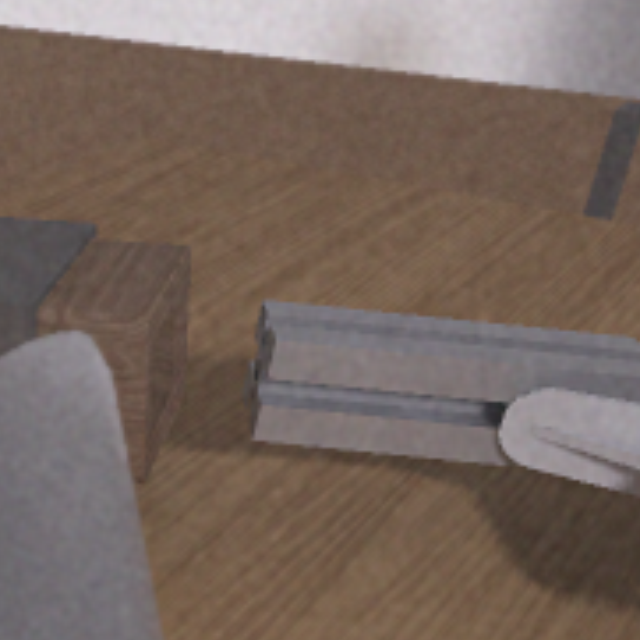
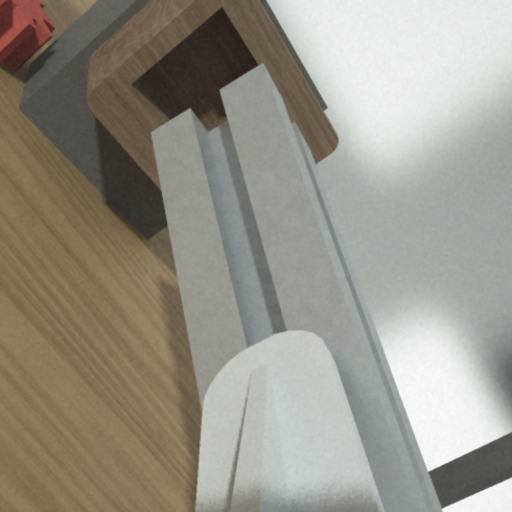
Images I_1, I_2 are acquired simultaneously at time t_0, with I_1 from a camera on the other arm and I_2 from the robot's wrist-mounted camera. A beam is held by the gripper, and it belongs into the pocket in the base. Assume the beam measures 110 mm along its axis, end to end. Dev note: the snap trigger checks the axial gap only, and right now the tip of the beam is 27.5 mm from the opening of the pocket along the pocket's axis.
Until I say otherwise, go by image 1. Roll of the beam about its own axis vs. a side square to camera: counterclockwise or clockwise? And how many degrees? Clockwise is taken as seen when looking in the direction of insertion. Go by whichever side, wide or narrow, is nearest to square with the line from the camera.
counterclockwise, 23°

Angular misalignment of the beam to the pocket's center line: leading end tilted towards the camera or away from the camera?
towards

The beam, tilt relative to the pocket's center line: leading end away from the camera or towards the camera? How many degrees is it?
towards, 17°

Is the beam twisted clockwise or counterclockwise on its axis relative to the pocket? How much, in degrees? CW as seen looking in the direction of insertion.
clockwise, 4°

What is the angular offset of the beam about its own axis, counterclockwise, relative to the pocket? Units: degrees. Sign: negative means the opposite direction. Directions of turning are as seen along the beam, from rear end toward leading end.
-4

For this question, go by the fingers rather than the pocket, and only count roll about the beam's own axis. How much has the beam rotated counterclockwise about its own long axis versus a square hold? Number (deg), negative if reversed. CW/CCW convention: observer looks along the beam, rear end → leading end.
-1
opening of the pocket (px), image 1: (162, 368)
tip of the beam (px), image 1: (257, 369)
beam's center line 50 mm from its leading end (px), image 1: (428, 386)
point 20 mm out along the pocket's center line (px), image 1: (229, 375)
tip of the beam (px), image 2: (234, 142)
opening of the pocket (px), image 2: (209, 94)
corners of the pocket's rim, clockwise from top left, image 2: (131, 84), (222, 6), (282, 103), (198, 167)
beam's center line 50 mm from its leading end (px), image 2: (279, 304)
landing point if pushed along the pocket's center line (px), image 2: (219, 101)
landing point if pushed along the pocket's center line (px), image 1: (164, 359)

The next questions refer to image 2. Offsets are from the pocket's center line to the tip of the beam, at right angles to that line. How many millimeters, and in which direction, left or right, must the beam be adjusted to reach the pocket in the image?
2.1 mm, left
